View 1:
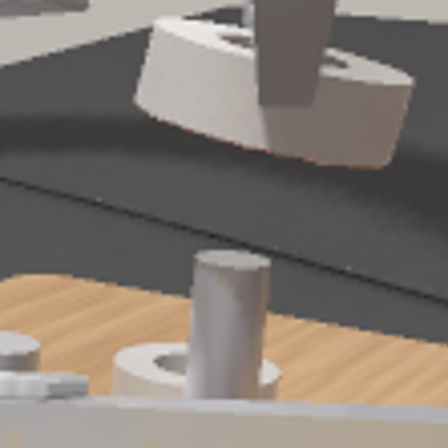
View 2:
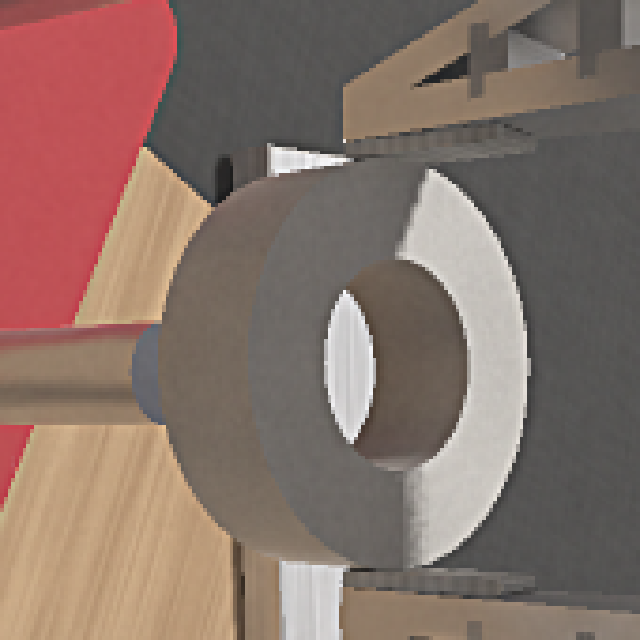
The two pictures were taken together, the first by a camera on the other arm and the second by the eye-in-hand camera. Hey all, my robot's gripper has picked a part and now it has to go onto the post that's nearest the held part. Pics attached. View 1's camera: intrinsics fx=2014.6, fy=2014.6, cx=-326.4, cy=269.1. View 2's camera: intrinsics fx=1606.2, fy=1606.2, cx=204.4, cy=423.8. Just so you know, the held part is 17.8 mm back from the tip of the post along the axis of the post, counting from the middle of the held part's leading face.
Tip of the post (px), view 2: (165, 373)
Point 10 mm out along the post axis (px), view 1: (239, 186)
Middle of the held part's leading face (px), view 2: (305, 368)
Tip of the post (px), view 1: (233, 259)
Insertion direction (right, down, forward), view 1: [-0.02, 0.97, 0.24]
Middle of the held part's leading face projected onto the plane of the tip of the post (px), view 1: (248, 260)
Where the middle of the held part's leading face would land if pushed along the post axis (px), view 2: (151, 372)
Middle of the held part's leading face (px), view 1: (260, 130)
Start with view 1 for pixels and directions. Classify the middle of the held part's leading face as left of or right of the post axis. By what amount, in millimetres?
2 mm right
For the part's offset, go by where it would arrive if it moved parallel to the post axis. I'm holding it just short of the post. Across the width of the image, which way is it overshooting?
To the right.
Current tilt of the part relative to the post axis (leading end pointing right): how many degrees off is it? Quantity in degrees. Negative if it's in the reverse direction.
-10
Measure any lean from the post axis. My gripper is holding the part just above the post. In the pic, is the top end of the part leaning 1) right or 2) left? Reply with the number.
1
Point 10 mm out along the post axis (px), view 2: (248, 371)
